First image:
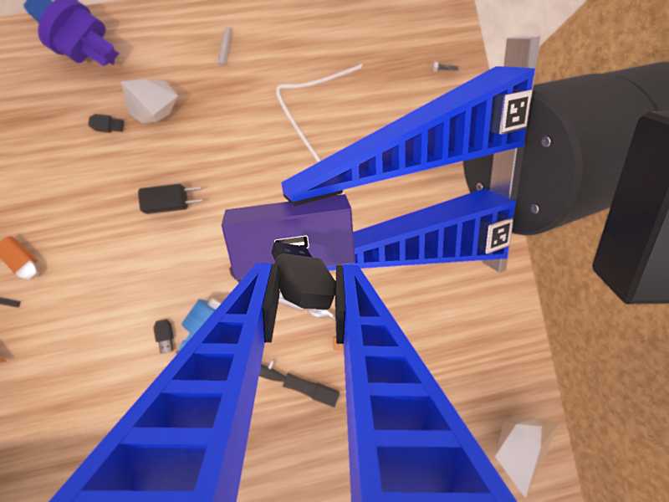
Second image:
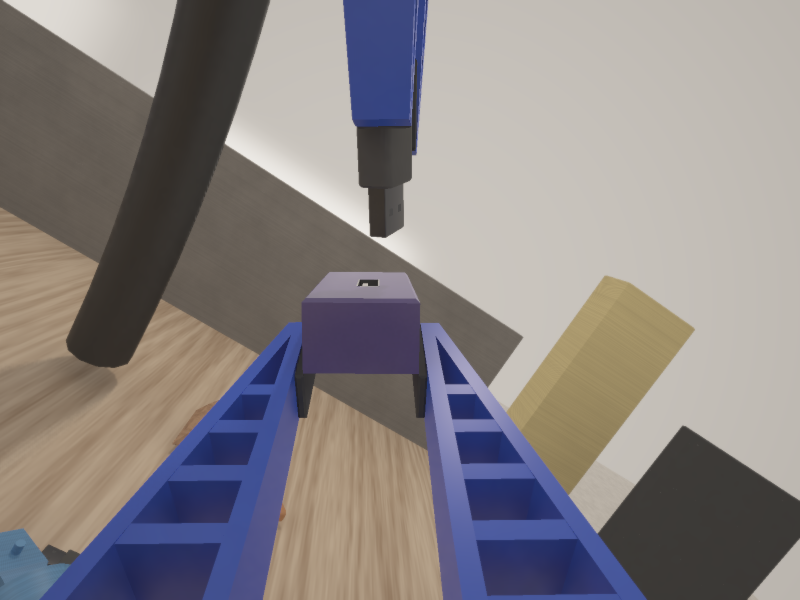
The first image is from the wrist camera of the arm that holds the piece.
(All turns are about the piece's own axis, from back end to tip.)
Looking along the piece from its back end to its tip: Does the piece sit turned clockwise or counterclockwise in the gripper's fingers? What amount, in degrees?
17 degrees clockwise
